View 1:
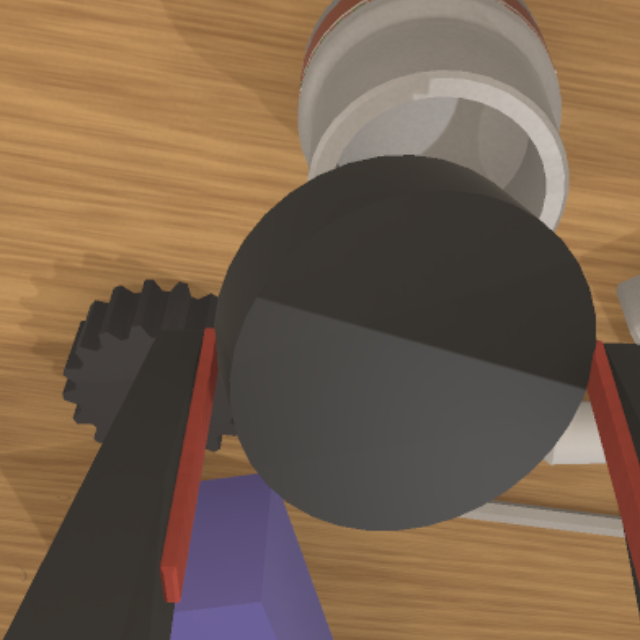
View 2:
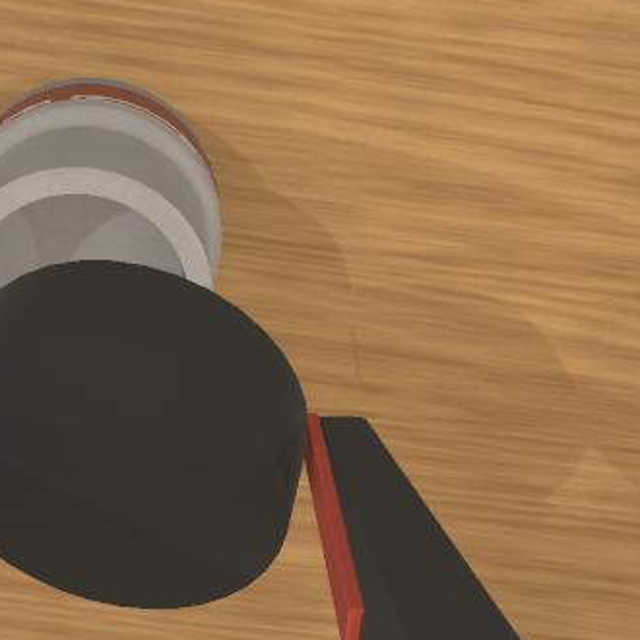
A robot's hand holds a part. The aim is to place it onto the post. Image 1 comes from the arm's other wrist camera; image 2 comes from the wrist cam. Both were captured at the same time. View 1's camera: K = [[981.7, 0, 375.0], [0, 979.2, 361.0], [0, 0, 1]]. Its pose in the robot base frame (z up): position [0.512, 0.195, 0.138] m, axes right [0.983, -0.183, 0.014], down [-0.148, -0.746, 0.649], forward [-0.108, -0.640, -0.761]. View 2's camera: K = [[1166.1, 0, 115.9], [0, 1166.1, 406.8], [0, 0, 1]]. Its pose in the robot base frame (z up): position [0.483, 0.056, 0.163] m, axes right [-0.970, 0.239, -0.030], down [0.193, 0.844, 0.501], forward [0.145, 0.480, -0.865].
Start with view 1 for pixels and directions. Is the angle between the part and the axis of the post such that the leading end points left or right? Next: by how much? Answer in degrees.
16° left

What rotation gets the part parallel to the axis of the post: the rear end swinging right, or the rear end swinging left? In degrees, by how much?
16° left

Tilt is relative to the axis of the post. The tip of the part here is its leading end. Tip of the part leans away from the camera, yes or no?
Yes

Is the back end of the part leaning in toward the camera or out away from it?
toward

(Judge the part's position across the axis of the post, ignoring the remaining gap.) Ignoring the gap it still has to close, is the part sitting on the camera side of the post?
Yes

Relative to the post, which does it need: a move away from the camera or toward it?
away
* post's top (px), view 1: (438, 197)
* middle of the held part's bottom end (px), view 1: (387, 324)
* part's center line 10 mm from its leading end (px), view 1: (412, 361)
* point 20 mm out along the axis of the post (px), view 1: (448, 277)
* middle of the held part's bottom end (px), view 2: (131, 406)
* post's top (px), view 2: (77, 299)
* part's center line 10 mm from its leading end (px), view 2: (107, 465)
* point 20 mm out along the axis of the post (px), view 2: (68, 366)
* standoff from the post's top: 30 mm
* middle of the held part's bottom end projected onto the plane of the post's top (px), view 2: (135, 299)
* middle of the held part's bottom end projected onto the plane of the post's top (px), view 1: (382, 195)

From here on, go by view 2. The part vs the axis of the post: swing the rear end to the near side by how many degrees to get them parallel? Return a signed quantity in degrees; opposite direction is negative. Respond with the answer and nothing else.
14

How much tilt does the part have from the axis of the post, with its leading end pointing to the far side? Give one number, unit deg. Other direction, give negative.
-14
